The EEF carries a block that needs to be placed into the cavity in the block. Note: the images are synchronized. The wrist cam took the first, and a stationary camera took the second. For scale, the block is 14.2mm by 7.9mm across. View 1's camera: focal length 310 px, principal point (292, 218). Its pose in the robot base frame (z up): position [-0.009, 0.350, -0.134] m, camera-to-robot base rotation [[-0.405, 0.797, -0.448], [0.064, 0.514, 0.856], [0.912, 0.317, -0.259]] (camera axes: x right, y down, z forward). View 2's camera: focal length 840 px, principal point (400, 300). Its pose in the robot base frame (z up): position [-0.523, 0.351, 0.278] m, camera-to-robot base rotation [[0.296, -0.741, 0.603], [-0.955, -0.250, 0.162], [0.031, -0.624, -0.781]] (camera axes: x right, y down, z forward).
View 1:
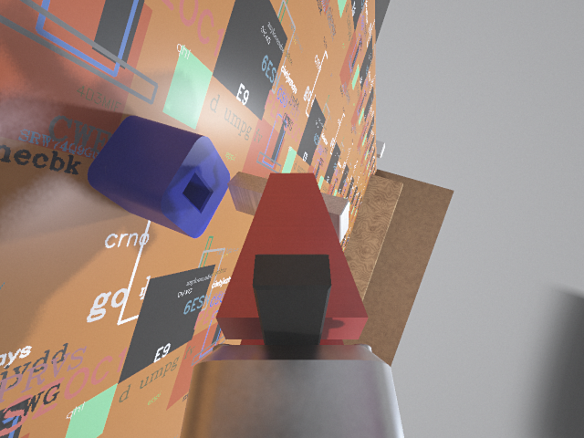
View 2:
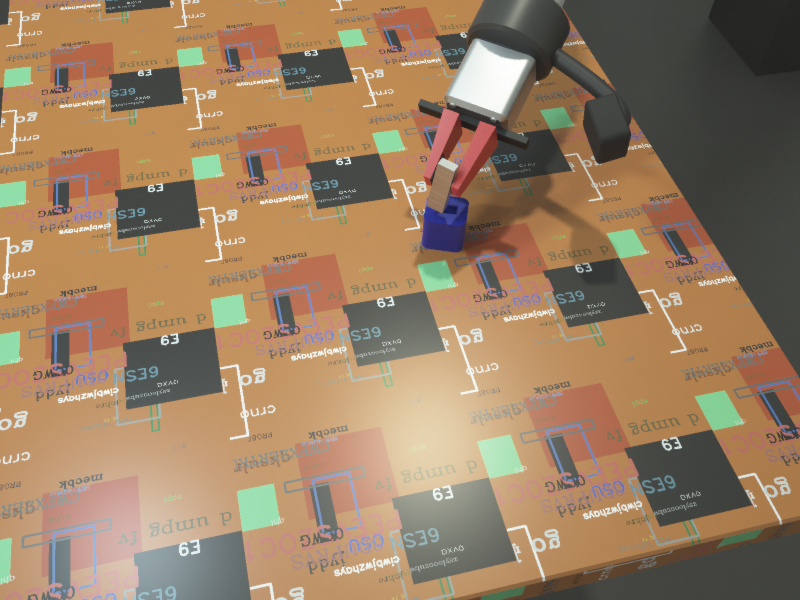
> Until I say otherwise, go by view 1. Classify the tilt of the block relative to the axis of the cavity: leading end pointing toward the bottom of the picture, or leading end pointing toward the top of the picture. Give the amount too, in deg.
down, 2 degrees
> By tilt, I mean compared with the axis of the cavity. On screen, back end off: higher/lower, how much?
Higher, 2°
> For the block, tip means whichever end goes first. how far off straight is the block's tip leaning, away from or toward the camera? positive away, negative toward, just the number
+8°
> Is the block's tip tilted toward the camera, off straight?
No.
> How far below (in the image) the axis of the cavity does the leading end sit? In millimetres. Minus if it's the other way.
-5.4
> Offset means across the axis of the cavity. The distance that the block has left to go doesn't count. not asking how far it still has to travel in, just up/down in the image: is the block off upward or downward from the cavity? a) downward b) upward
b
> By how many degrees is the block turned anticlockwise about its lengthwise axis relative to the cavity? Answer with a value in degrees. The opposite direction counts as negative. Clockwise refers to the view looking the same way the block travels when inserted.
-19
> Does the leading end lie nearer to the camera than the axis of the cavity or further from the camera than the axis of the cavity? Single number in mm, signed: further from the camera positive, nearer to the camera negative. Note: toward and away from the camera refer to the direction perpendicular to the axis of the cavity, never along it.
10.9
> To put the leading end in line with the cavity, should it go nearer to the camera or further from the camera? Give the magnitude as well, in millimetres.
nearer, 10.9 mm
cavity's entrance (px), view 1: (198, 192)
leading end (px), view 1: (236, 191)
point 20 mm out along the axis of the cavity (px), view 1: (245, 209)
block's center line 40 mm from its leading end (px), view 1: (329, 217)
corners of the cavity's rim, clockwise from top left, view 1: (196, 172), (211, 192), (201, 211), (183, 193)
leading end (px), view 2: (436, 206)
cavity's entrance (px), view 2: (447, 208)
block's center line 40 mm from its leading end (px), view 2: (446, 169)
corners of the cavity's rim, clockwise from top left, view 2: (438, 203), (457, 205), (456, 213), (437, 211)
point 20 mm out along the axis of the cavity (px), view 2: (449, 190)
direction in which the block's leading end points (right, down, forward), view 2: [-0.17, 0.60, 0.78]
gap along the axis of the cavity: 9.0 mm
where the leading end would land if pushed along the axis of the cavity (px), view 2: (435, 215)
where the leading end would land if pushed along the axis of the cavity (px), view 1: (217, 184)
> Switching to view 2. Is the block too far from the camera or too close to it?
Too close to the camera, by 8.3 mm.
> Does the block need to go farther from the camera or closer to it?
Farther from the camera, by 8.3 mm.
